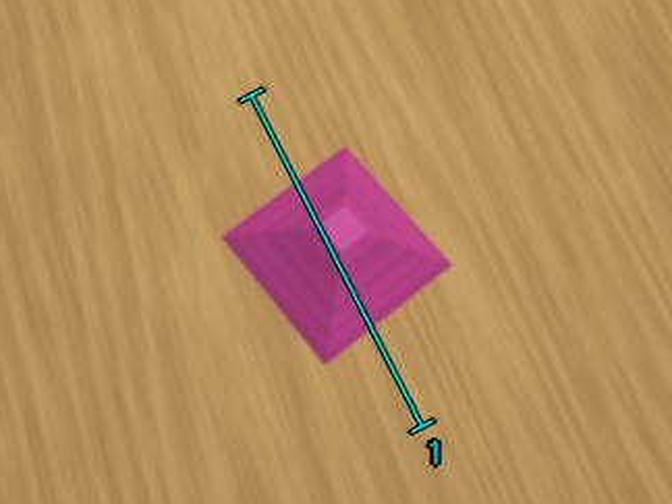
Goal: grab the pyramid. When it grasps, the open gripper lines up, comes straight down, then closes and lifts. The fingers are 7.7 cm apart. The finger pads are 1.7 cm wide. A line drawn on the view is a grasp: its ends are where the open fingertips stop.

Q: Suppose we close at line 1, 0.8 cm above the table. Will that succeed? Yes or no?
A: No
